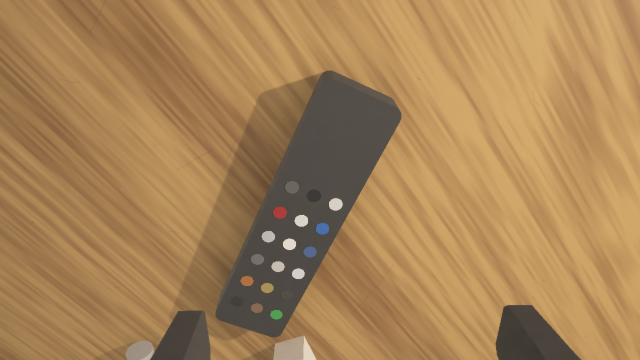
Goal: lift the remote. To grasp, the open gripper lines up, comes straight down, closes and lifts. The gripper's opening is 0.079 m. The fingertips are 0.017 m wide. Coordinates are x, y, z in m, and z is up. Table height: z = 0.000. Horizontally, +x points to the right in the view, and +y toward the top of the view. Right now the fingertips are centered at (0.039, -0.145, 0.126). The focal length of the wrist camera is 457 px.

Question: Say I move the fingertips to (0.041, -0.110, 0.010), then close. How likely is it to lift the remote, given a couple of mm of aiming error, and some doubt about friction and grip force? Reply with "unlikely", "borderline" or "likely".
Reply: borderline

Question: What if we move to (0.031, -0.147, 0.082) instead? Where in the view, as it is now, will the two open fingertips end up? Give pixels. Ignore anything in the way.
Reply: (212, 242) and (431, 238)

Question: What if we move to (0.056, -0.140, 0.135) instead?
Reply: (265, 339) and (581, 333)

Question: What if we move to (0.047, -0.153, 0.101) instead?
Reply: (250, 292) and (491, 288)

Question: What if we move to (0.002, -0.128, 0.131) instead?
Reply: (41, 295) and (366, 290)

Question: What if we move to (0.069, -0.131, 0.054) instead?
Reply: (316, 168) and (513, 166)
